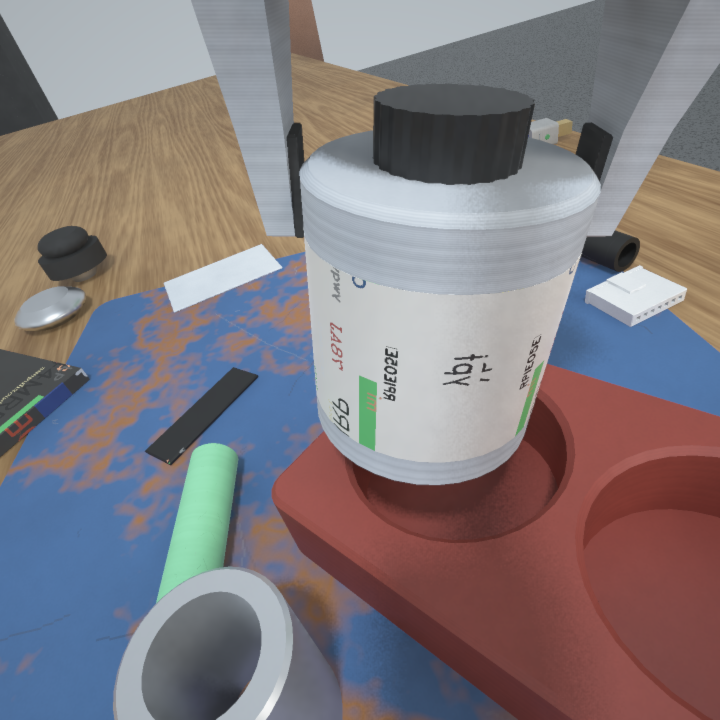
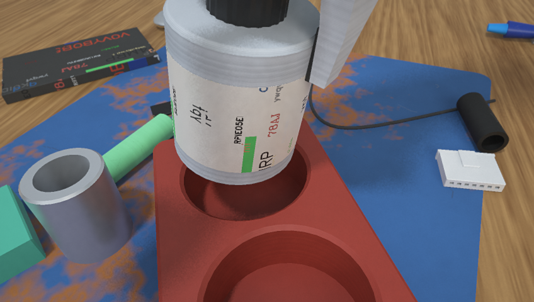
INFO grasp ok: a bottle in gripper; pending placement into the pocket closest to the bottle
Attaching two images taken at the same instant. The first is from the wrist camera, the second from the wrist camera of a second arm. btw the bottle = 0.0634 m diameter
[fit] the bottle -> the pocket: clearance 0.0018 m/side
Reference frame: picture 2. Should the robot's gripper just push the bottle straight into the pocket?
Not yet. Swing the bottle's back end 9.0 degrees left and 6.6 degrees farther from the camera, pivoting on its leading end. Shift the bottle 3.4 mm right and 9.4 mm closer to the camera. Then push it straight in.
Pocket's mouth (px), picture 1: (453, 438)
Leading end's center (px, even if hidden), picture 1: (419, 404)
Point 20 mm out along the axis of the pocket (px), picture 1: (448, 393)
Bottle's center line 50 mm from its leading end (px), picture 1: (435, 257)
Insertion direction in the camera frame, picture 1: [0.19, 0.75, 0.63]
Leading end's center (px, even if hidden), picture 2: (235, 140)
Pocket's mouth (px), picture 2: (245, 168)
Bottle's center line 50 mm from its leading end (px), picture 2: (242, 59)
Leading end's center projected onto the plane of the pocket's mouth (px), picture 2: (237, 157)
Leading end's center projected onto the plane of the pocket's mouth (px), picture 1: (423, 430)
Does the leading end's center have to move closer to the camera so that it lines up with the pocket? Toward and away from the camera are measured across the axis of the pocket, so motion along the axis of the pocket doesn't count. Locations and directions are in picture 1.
Yes
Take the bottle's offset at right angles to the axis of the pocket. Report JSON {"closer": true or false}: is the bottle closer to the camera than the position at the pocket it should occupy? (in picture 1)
{"closer": false}
